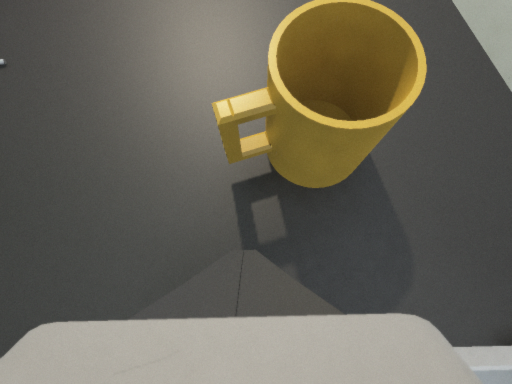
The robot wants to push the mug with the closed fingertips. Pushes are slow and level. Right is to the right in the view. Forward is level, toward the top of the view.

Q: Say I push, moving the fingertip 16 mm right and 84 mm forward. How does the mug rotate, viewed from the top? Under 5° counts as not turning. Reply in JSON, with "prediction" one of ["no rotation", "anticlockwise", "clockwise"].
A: {"prediction": "clockwise"}

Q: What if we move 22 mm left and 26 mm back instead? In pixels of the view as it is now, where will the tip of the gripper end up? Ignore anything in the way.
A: (185, 330)

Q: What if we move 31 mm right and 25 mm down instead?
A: (313, 260)
